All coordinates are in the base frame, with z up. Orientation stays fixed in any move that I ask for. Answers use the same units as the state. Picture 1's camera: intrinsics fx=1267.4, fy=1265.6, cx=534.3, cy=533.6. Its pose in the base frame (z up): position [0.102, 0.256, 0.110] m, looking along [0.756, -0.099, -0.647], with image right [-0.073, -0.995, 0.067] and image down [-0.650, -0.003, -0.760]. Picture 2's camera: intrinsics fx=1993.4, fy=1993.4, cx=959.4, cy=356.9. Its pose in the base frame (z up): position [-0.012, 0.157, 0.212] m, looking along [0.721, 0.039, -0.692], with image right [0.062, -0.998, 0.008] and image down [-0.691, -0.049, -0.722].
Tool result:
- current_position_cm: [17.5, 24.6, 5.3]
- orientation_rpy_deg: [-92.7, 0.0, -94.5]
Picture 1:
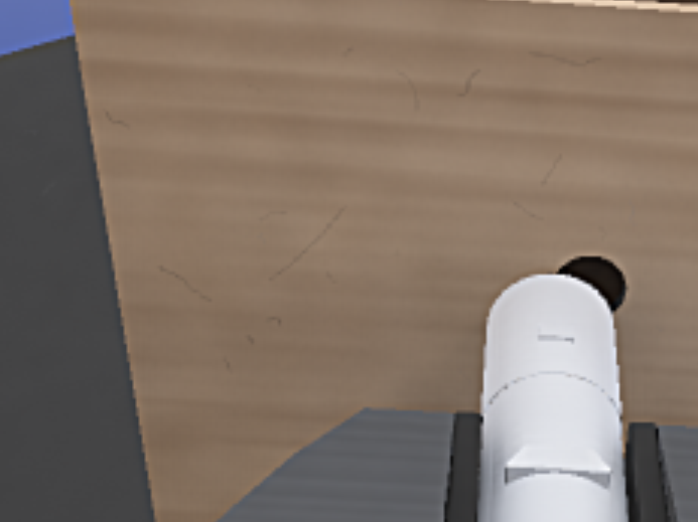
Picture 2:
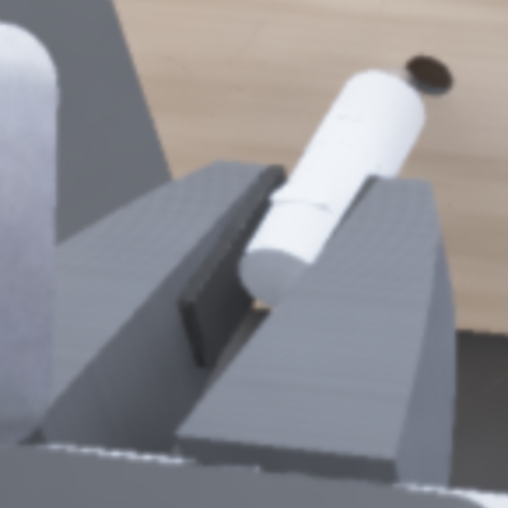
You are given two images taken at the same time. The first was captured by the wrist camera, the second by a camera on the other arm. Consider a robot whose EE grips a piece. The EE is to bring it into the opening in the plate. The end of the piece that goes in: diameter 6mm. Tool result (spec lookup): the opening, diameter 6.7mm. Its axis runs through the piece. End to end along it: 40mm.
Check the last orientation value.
[-92.7, 0.0, -94.5]
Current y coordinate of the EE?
24.6 cm
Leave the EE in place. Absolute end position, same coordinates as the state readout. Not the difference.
[17.5, 24.6, 5.3]
